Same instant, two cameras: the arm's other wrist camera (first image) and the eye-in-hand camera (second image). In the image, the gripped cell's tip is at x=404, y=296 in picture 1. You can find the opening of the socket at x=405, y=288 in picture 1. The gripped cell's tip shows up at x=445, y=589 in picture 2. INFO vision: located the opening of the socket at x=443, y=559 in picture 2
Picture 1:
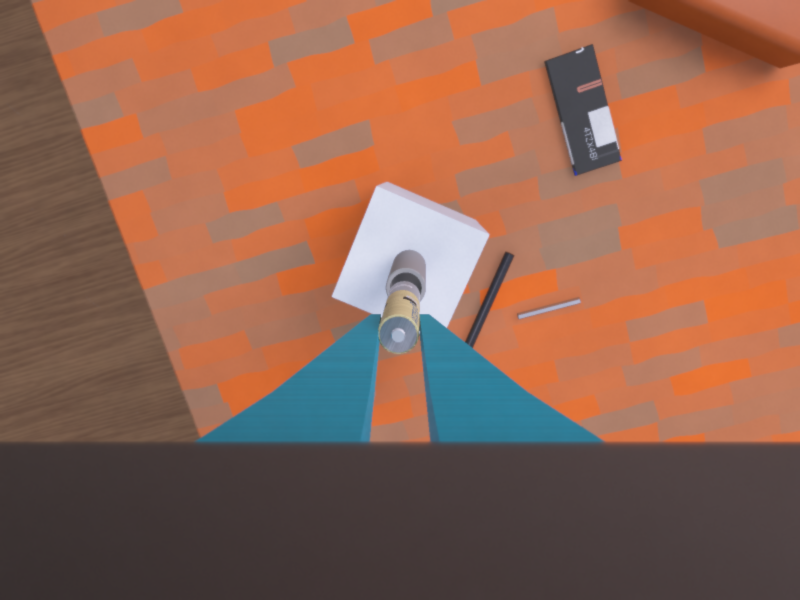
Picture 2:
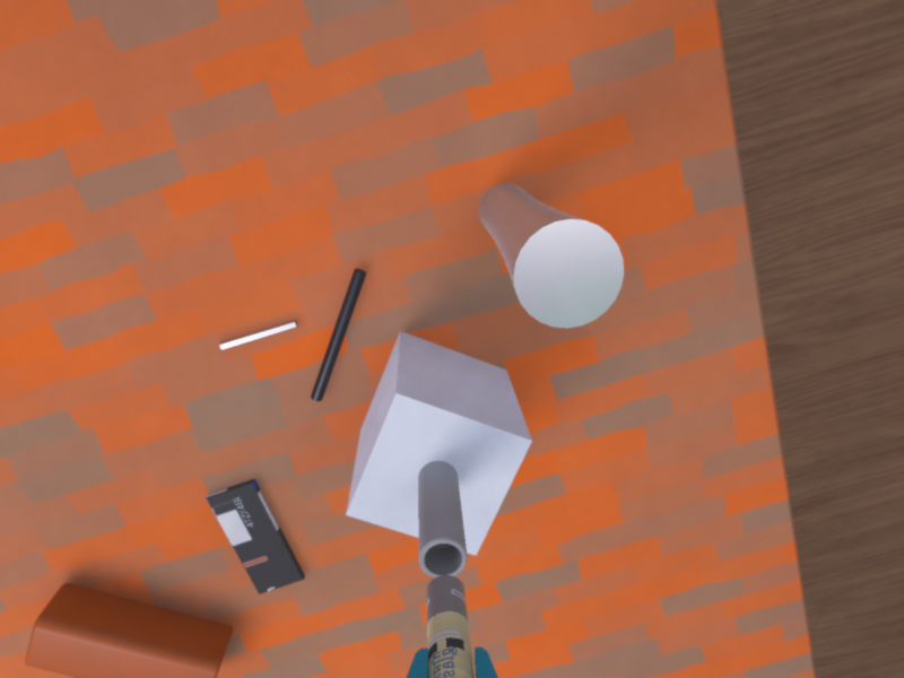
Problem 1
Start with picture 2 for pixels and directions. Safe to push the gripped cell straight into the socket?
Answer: Yes. It's lined up and straight, so push it straight in.
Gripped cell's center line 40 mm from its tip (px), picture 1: x=398, y=330
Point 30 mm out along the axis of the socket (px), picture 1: x=402, y=308
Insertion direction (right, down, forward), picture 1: [0.04, -0.22, 0.97]
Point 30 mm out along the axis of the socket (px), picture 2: x=448, y=636
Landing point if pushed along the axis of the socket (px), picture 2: x=443, y=559
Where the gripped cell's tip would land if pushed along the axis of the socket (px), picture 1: x=405, y=288
